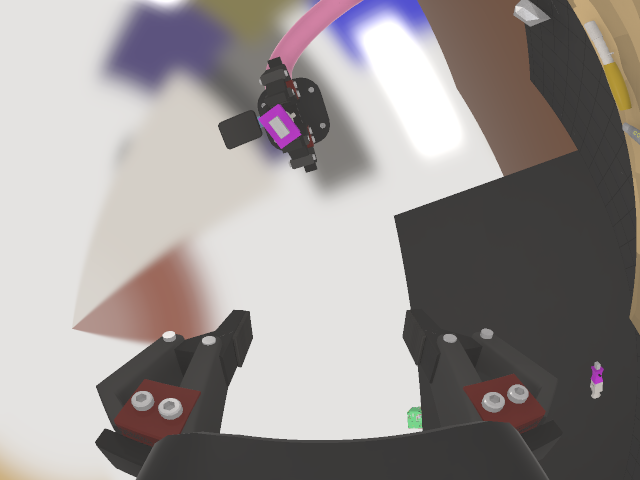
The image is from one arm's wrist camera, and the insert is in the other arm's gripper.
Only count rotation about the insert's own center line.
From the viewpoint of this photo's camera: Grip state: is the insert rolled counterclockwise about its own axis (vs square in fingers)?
Yes
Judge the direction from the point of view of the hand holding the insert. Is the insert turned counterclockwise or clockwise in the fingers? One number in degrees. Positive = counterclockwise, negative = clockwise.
-17.3
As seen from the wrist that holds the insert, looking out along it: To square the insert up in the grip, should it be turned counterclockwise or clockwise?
Counterclockwise
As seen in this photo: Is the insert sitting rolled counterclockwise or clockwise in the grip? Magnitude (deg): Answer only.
Counterclockwise, 17.3°
